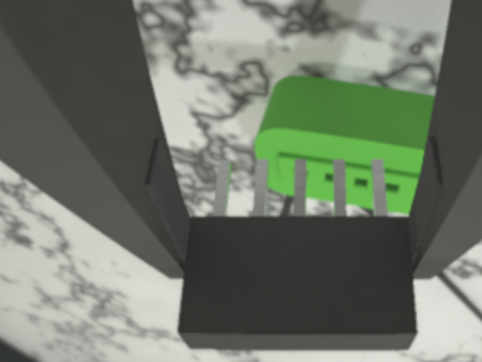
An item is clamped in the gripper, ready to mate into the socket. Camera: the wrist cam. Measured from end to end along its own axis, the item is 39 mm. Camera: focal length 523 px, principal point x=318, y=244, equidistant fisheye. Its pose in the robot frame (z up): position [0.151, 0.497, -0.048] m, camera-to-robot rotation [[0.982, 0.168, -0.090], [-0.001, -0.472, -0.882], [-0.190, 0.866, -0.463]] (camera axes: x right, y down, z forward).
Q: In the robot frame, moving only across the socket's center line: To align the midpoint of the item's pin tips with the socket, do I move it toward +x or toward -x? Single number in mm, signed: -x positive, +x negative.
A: -12.4
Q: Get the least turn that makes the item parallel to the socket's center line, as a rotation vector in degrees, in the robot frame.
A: [0, -11, 0]
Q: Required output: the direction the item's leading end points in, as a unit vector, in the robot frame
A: [-0.19, -0.01, -0.98]
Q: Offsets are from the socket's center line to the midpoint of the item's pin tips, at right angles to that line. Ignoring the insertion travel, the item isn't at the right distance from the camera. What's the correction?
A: Move it farther from the camera.
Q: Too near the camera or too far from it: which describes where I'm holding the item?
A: Too near the camera.
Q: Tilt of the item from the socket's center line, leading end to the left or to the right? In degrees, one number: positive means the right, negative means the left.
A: -11
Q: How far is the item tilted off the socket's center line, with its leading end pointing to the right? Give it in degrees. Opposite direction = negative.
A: -11
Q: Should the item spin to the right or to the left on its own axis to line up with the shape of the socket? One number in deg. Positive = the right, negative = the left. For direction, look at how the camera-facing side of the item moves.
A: 0
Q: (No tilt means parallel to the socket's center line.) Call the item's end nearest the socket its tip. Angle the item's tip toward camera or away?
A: toward
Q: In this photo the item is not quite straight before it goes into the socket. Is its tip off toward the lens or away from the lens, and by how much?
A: Away from the lens, 2°
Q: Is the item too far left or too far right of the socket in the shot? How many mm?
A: Left, 14.6 mm
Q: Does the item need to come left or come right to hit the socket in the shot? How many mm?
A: Right, 14.6 mm
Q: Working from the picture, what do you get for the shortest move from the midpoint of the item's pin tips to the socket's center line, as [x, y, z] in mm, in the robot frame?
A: [12.4, -22.9, 0.0]
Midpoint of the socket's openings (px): x=360, y=183
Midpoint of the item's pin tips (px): x=300, y=162
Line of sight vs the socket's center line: 55 deg
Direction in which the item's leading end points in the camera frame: [0.00, -0.88, 0.48]
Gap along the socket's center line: 13.1 mm
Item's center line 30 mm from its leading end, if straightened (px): x=266, y=292
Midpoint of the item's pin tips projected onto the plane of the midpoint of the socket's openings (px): x=313, y=116
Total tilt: 11 deg
